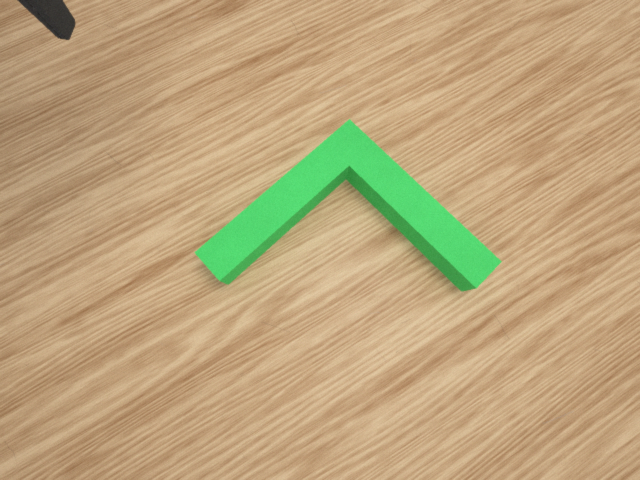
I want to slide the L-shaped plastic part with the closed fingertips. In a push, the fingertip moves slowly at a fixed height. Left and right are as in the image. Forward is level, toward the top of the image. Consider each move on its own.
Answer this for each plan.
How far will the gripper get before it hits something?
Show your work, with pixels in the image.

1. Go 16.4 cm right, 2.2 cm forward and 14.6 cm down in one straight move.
Path of the gripper's tip: (68, 31) to (363, 141)
Height above the table: 14.1 cm to -0.5 cm
After 18.1 cm, a finger hits the L-shaped plastic part at (334, 132).
Answer: About 18.1 cm

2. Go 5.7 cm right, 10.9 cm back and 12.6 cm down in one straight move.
Path of the gripper's tip: (68, 31) to (231, 283)
Height above the table: 14.1 cm to 1.5 cm
After 15.8 cm, a finger hits the L-shaped plastic part at (219, 272).
Answer: About 15.8 cm
